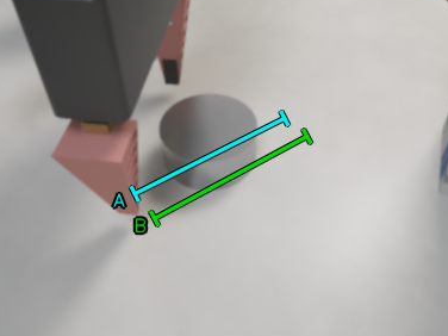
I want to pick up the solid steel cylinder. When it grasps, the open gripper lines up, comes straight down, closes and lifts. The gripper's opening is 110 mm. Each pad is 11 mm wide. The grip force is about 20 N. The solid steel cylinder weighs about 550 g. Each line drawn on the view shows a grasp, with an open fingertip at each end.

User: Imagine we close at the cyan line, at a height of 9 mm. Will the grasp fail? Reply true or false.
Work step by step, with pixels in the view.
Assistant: Open fingertips: (134, 193) and (284, 118)
Way in: clear.
The fingers overlap it by 17 mm from their tips.
Width at the pads: 58 mm
Once gripped, the pads press on it about 5° from head-on.
Weight: about 550 g
Center of mass: (209, 140), 8 mm horizontally from the middle of where it's gripped
The pads can hold that.
Answer: false
